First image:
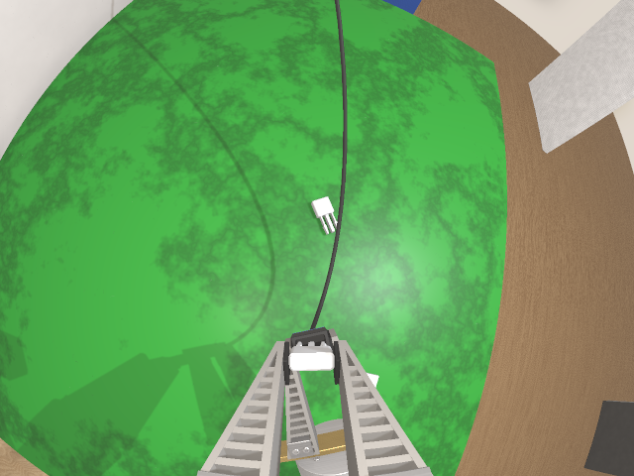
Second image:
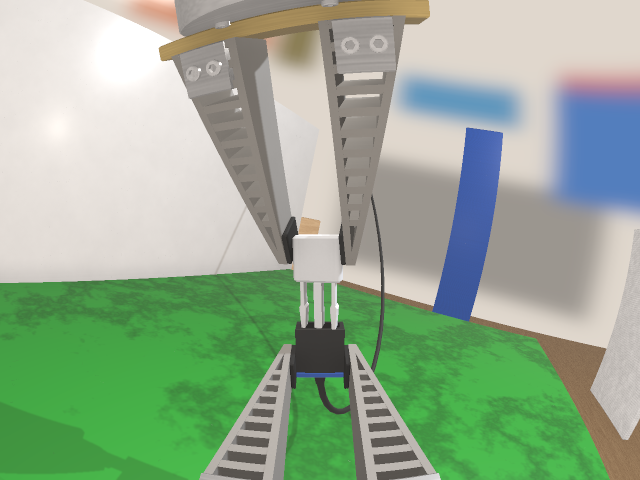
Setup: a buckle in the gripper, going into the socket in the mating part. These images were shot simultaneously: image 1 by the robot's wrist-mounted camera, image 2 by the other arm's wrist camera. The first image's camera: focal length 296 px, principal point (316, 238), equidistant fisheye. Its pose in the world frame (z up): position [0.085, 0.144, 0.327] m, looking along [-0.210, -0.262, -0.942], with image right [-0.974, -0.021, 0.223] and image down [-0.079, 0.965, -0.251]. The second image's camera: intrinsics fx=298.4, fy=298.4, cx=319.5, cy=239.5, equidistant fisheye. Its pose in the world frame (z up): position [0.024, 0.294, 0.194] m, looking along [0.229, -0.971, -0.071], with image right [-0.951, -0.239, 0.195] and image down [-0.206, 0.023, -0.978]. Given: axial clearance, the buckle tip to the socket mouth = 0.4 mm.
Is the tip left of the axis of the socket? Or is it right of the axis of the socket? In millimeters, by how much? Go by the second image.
Left, 0.2 mm
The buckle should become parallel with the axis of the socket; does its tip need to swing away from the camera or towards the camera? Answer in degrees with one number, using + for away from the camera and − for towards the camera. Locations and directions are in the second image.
-1.9
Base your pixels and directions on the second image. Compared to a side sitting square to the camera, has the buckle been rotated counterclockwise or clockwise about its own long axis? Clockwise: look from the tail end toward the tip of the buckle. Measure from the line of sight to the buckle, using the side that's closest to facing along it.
Clockwise
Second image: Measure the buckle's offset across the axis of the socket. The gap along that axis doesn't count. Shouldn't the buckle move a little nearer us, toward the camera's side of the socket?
No
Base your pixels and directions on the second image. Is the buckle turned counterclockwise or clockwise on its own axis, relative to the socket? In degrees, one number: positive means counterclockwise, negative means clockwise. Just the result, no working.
-11.7
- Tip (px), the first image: (311, 346)
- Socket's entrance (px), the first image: (310, 342)
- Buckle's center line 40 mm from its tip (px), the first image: (311, 360)
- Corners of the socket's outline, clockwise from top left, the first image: (294, 340), (324, 333), (326, 344), (297, 351)
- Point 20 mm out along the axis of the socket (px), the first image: (311, 347)
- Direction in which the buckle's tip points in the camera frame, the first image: [-0.02, 0.18, 0.98]
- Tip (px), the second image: (319, 326)
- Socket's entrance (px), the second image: (320, 325)
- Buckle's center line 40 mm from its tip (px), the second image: (317, 242)
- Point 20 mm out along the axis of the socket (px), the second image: (320, 284)
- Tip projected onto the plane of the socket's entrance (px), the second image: (319, 327)
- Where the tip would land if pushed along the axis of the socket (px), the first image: (311, 346)
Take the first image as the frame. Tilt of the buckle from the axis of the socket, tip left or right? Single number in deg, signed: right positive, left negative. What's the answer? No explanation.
0.7
